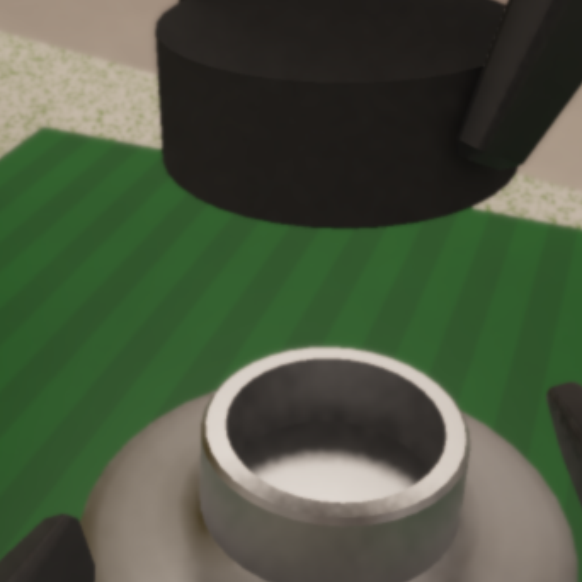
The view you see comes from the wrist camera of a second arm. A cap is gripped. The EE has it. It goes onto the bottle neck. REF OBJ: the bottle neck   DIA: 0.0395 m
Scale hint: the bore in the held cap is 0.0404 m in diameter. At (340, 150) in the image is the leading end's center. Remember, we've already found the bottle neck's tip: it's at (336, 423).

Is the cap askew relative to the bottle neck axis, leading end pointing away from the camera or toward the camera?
Toward

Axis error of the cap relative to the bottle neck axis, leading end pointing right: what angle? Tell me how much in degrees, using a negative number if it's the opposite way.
3

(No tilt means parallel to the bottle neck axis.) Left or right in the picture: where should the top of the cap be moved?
Right

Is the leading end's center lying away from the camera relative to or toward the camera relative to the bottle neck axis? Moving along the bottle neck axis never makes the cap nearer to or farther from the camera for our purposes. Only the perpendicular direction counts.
Toward

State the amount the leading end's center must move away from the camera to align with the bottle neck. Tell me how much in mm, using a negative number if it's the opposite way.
2.1
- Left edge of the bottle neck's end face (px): (207, 413)
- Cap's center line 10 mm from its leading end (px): (341, 75)
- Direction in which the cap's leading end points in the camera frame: [0.00, 0.92, 0.39]
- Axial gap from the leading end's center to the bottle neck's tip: 45.2 mm
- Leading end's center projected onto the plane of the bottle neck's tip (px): (321, 432)
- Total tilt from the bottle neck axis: 4°
